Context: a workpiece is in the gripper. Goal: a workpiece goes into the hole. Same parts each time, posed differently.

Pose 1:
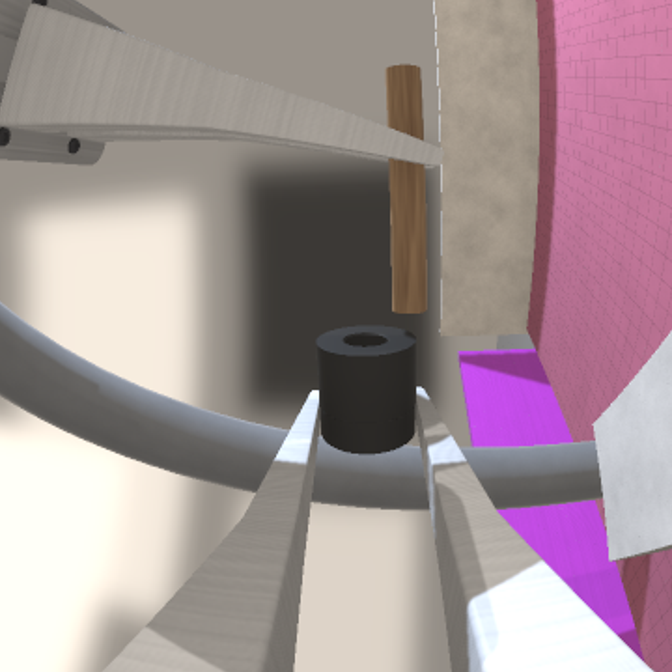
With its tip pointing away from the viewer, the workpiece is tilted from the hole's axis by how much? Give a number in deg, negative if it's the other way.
0.0
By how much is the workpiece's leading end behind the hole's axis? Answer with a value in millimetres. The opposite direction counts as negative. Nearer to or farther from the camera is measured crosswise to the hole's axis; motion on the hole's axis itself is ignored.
7.4
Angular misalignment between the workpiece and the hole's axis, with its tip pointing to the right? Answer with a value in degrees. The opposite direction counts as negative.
0.0
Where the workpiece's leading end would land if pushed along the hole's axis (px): [409, 329]
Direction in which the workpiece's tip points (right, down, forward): [0.03, 0.99, 0.15]

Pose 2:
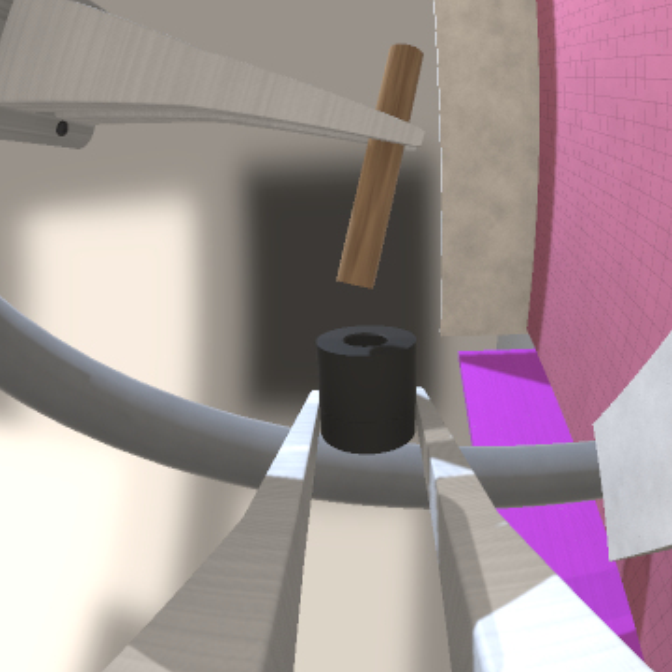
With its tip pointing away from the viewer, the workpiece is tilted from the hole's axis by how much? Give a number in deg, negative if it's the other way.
-9.6
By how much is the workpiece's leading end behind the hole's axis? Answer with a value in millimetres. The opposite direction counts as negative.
0.3
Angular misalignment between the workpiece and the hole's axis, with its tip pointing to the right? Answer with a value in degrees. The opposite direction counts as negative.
-14.5
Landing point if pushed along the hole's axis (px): [356, 339]
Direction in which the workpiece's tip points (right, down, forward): [-0.22, 0.98, -0.02]

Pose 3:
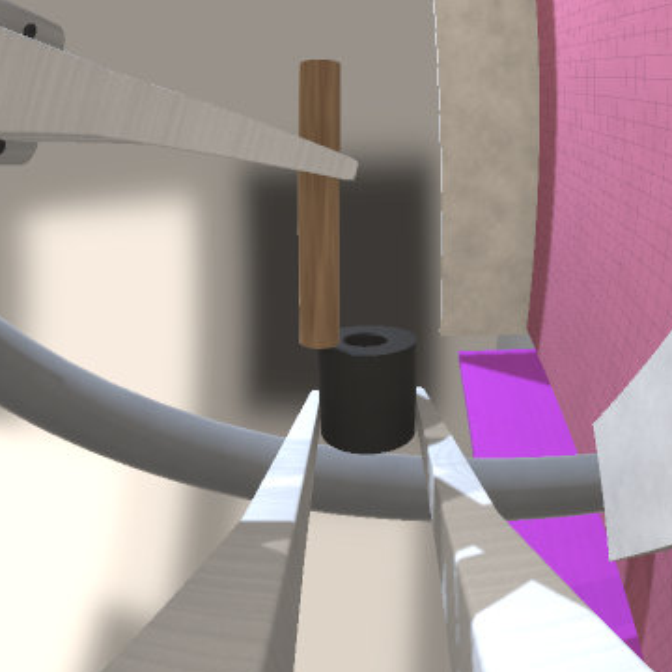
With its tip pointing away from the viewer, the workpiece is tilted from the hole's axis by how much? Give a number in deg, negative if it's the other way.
1.0
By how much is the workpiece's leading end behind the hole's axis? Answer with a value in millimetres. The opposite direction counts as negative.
-7.8
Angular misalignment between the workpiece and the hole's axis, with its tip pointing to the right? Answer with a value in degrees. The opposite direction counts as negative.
-2.2
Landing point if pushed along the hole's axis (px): [320, 351]
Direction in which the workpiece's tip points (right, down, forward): [-0.01, 0.99, 0.16]

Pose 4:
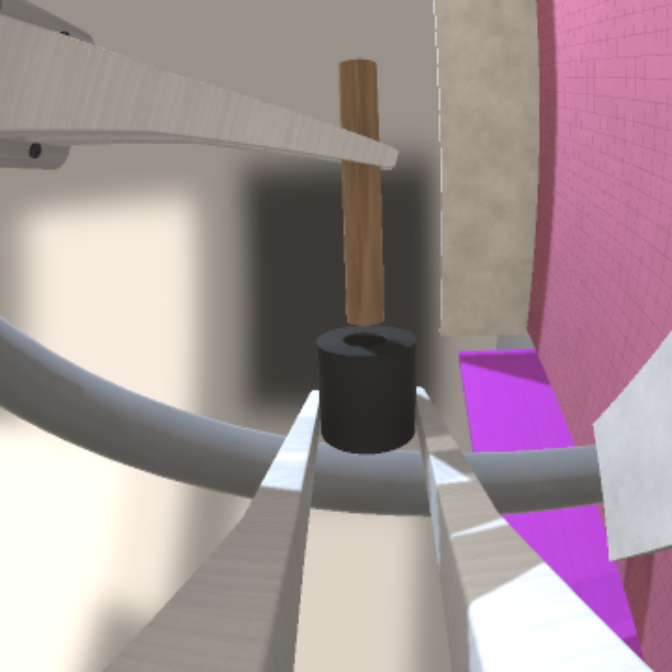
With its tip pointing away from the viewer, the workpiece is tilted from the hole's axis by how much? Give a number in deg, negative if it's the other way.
0.0
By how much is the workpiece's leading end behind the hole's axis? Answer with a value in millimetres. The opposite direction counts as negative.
0.0
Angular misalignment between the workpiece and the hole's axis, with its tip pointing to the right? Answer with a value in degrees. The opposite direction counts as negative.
0.0
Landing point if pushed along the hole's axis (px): [366, 339]
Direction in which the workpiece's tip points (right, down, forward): [0.03, 0.99, 0.15]
